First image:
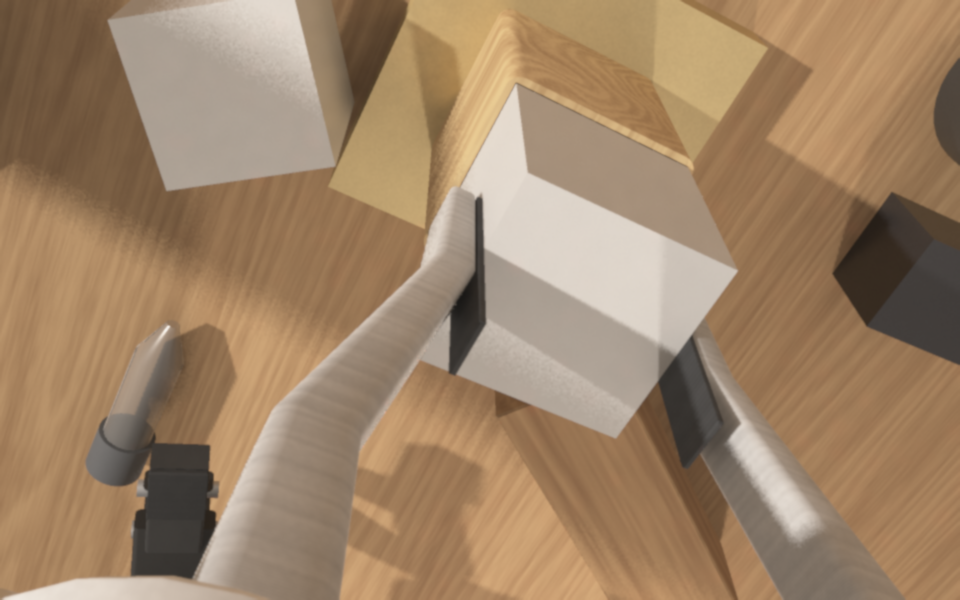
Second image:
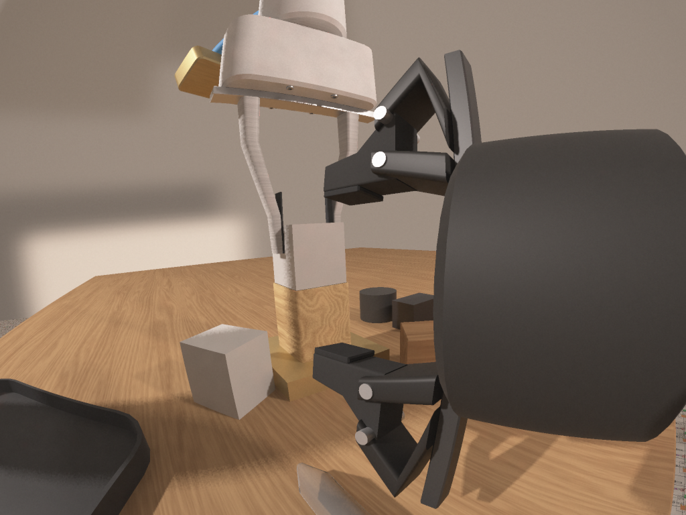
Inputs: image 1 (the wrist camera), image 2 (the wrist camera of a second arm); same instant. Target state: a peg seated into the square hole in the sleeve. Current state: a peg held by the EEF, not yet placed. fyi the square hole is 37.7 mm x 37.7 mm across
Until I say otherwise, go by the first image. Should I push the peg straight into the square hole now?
Yes. It's lined up and straight, so slide it straight in.
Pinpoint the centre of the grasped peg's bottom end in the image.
(556,207)
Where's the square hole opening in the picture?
(556,206)
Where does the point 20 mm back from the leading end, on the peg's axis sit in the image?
(564,255)
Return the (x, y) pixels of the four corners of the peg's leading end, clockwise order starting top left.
(516,83), (688,167), (590,315), (429,245)
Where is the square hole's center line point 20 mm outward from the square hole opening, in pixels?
(564,255)
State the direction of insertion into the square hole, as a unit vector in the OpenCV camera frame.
[-0.01, -0.51, 0.86]
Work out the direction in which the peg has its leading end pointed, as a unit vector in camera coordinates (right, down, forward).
[-0.01, -0.51, 0.86]
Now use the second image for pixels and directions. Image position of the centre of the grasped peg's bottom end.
(309,282)
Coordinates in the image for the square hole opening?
(309,282)
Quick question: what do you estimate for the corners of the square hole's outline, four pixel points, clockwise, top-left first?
(274,282), (319,276), (346,282), (296,291)
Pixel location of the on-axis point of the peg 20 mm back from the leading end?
(307,253)
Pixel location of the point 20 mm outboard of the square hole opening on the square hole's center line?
(307,254)
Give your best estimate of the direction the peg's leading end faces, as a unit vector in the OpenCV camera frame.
[0.05, 0.99, 0.10]
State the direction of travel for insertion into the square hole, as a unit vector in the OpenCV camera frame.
[0.05, 0.99, 0.10]
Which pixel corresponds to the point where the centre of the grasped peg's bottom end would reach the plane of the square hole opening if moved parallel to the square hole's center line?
(309,282)
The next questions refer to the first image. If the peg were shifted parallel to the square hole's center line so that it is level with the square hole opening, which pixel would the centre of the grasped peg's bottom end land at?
(556,206)
